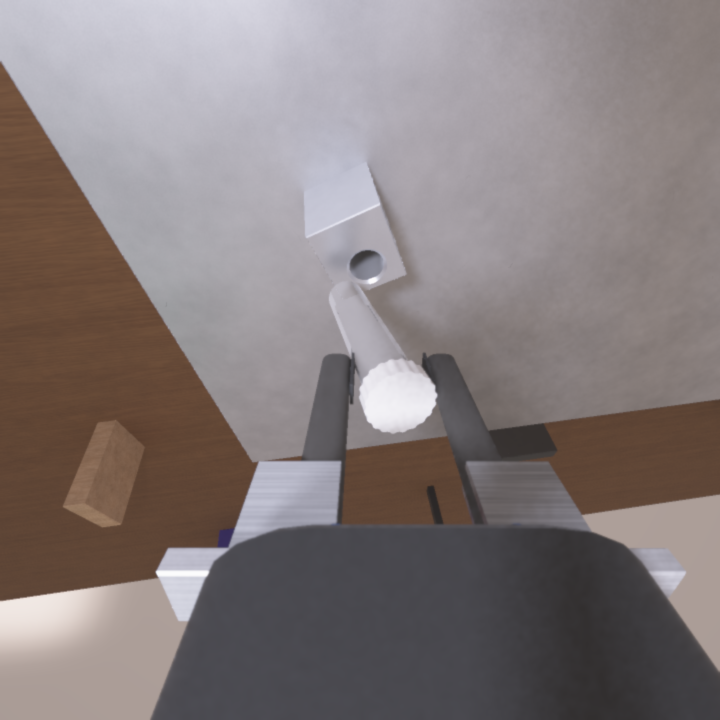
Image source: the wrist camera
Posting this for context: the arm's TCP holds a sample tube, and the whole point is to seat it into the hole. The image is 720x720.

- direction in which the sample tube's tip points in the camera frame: [-0.22, -0.48, 0.85]
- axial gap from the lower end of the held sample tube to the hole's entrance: 21 mm
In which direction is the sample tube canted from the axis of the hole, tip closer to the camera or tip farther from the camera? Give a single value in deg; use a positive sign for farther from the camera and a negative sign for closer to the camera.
18
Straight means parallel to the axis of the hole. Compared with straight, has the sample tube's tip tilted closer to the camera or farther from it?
Farther from the camera.
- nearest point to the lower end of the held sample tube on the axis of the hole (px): (371, 285)
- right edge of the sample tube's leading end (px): (360, 294)
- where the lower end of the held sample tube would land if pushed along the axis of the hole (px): (343, 279)
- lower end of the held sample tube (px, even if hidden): (345, 297)
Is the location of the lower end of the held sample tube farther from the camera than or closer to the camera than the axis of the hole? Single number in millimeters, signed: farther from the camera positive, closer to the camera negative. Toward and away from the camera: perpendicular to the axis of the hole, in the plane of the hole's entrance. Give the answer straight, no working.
6
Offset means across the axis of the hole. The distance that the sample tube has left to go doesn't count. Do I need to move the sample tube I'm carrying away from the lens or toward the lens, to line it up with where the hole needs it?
I need to move it toward the lens.
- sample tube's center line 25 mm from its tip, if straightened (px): (349, 322)
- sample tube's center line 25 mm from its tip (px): (352, 310)
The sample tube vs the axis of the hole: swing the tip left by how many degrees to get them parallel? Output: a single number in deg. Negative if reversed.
-8
